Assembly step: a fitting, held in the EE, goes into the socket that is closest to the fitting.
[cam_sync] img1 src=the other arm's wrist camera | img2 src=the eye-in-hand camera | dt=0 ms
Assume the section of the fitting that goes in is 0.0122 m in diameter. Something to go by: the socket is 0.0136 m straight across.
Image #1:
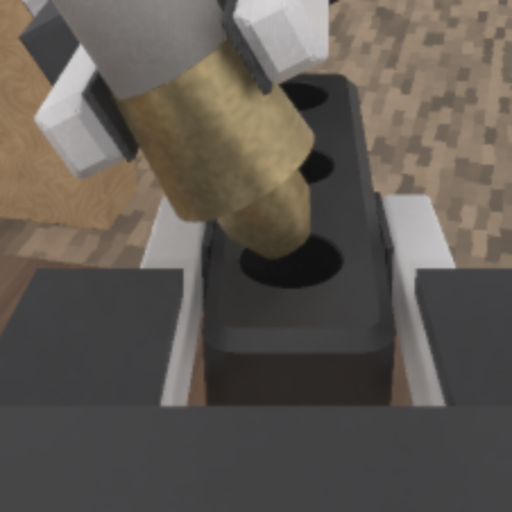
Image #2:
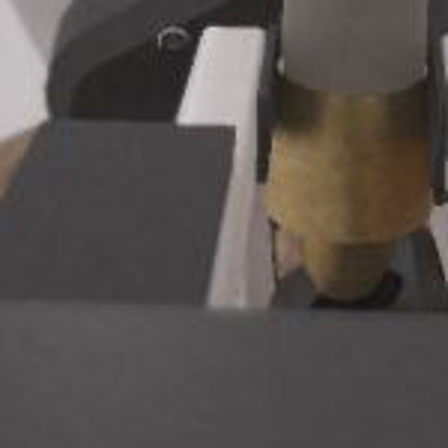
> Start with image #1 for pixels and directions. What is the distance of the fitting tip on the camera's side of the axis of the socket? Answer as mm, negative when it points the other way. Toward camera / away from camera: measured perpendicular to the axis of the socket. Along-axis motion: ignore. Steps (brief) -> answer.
Image #1: tip at (286, 240), socket at (290, 258)
Image #2: tip at (345, 284), socket at (351, 302)
Let g be the gap along the axis, d the offset away from image #1's camera, and s the offset to the right in image #1
s ≈ -0.5 mm
In image #1 it looks 2.3 mm out along the axis: 0.84 g + 0.54 d = 2.3
In image #2 it looks 2.2 mm out along the axis: 0.89 g - 0.45 d + 0.11 s = 2.2
Solving: g = 2.6 mm, d = 0.2 mm
Final answer: -0.2
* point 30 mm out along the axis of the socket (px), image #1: (291, 44)
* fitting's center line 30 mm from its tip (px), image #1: (166, 49)
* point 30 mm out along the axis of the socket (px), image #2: (234, 99)
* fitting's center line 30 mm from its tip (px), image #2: (353, 55)
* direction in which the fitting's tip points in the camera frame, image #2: [-0.03, 0.94, 0.35]
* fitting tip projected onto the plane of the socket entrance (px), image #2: (354, 301)
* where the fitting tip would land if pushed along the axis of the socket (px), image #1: (286, 257)
